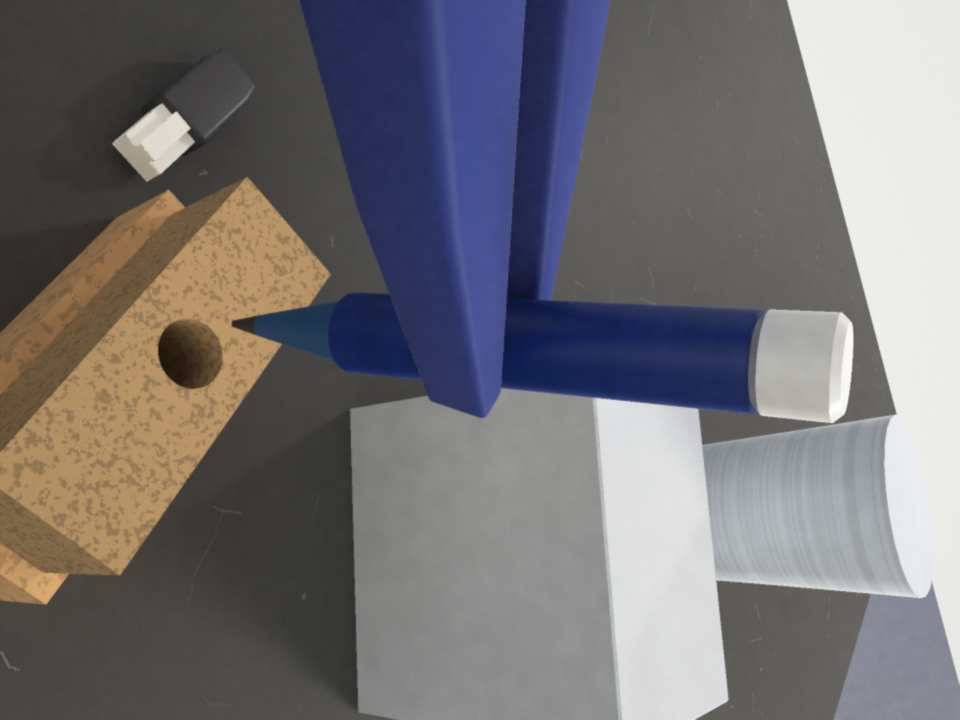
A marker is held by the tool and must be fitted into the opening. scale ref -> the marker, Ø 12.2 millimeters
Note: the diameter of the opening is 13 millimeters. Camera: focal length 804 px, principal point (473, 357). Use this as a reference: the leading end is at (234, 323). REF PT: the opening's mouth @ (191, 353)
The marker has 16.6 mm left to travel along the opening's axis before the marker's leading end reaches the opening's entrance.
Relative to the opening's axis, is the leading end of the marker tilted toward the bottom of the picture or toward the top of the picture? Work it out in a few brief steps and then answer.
Leading end at (234, 323)
50 mm back along its center line: (494, 342)
If it were straight, that would be at (458, 254)
The difference has a component of 97.1 px toward the bottom of the picture
At about 7.54 px/mm, that's 97.1 / 7.54 = 12.9 mm
Its rear end leans asin(12.9 / 50) = 15° that way, so its leading end points toward the top of the picture
So: Up

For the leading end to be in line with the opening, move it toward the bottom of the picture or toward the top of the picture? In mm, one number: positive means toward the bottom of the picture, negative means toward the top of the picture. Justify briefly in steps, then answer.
Leading end at (234, 323), opening at (191, 353)
Gap along the axis ≈ 16.6 mm
Pushed straight in, it lands at (180, 340)
Its miss has a component of 15.7 px toward the top of the picture
Scale that way ≈ 5.55 px/mm
Offset = 15.7 / 5.55 = 2.8 mm
So: 2.8

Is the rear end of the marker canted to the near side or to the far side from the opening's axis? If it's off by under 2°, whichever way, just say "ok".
Far side

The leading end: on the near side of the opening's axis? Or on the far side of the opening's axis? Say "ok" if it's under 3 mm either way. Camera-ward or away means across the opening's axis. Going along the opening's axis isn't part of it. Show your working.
Leading end at (234, 323), opening at (191, 353)
Gap along the axis ≈ 16.6 mm
Pushed straight in, it lands at (180, 340)
Its miss has a component of 5.7 px to the near side
Scale that way ≈ 4.91 px/mm
Offset = 5.7 / 4.91 = 1.2 mm
So: ok

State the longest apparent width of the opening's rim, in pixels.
72

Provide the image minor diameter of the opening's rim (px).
63

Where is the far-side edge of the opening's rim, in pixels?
(220, 344)

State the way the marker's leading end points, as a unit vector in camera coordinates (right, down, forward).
[-0.86, -0.07, 0.50]

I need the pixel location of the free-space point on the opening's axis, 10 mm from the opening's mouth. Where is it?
(222, 344)

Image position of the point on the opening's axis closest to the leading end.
(244, 338)
